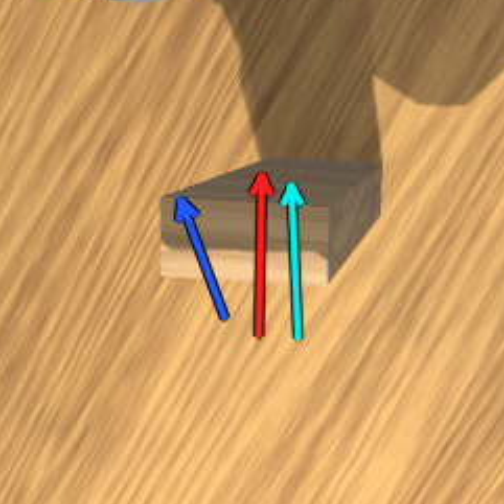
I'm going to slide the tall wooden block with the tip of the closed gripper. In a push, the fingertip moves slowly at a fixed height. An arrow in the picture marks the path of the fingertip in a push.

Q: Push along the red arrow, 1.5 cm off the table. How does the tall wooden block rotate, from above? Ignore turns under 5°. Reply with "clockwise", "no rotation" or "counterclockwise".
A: clockwise
